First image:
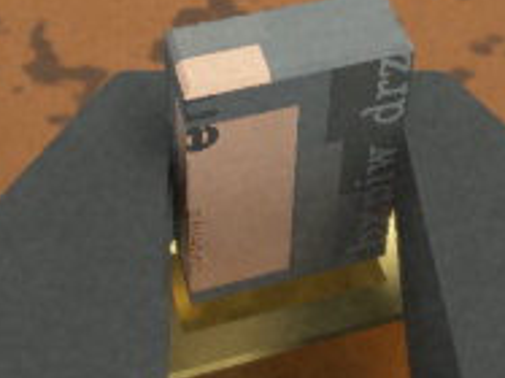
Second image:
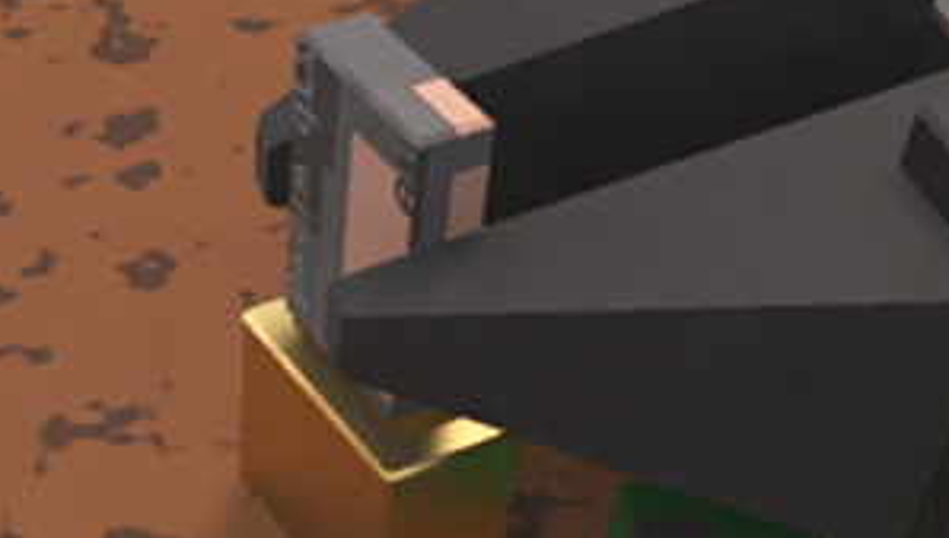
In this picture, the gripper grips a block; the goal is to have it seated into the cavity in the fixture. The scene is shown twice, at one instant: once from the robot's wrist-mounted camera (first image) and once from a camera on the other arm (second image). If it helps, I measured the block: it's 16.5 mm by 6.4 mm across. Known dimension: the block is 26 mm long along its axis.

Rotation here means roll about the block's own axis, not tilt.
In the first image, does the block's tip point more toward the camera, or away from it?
Away
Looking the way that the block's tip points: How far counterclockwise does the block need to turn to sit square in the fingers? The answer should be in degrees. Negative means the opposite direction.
-15
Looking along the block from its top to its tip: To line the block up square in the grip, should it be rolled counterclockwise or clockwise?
Clockwise
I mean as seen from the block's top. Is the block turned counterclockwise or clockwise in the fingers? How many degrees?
15° counterclockwise
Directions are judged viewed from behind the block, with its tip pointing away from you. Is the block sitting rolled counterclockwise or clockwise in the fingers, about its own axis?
Counterclockwise
